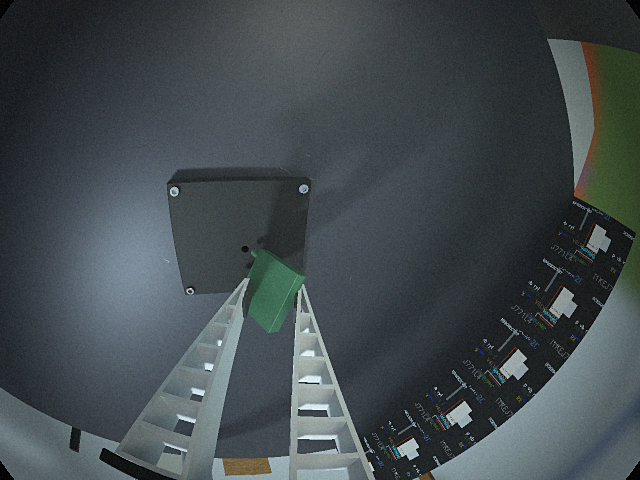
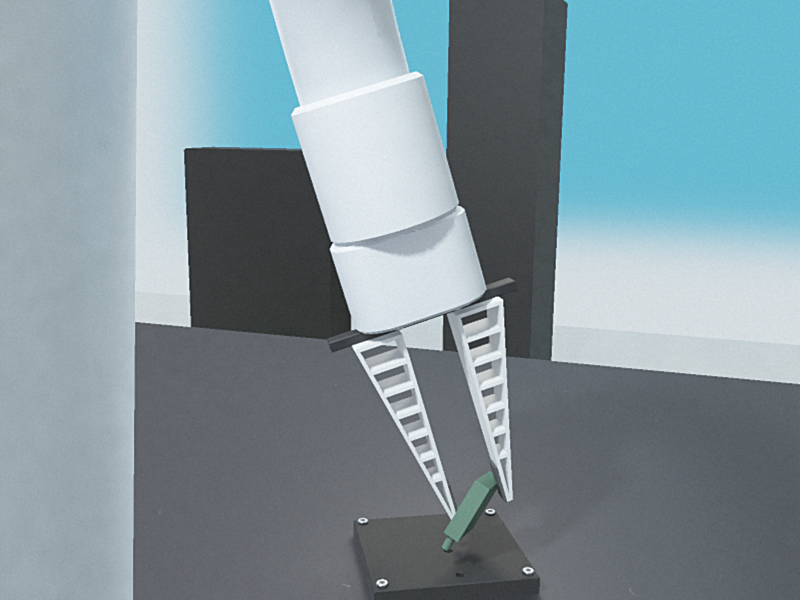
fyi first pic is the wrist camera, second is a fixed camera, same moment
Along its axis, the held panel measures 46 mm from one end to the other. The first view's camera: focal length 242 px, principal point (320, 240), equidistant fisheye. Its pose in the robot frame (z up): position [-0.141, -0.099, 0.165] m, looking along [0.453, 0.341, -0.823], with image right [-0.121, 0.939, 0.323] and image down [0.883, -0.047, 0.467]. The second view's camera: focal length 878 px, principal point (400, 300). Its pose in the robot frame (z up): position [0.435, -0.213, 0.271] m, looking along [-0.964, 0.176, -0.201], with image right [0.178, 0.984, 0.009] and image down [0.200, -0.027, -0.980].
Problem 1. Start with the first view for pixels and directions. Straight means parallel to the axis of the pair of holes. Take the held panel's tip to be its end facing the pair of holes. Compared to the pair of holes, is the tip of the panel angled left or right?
Left.

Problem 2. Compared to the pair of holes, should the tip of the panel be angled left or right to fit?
Right.

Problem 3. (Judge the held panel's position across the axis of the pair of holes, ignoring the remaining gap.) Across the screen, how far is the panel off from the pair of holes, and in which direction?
1.1 mm to the left

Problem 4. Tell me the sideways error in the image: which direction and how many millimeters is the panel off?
Left, 1.1 mm

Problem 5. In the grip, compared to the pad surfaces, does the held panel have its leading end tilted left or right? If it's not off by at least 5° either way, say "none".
Left

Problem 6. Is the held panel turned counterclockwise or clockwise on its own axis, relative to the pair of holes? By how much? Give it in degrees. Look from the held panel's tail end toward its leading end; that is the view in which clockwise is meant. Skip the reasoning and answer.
Clockwise, 31°

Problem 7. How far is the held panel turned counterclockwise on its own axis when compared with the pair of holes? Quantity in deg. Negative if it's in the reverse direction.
-31

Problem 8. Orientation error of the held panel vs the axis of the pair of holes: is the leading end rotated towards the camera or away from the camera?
Towards

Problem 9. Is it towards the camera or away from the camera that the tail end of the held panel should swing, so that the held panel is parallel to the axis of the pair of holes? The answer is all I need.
Towards

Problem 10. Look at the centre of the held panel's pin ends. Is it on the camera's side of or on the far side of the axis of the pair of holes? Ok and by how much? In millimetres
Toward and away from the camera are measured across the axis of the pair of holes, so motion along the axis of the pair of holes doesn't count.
Camera's side, 3.7 mm

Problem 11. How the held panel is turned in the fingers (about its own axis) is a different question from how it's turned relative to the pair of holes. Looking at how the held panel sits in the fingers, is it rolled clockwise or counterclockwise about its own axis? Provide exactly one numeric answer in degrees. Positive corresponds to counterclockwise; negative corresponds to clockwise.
-32
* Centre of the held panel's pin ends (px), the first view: (244, 270)
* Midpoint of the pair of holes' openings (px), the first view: (245, 266)
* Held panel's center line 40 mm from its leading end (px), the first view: (281, 300)
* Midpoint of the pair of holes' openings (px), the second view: (453, 562)
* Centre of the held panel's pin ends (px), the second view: (450, 543)
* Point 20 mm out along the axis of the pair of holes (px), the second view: (454, 531)
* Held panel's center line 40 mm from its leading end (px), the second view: (484, 488)
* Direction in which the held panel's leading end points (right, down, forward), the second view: [-0.50, 0.86, 0.10]
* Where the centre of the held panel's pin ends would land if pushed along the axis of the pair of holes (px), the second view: (450, 559)
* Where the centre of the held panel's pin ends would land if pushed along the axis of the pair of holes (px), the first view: (243, 262)
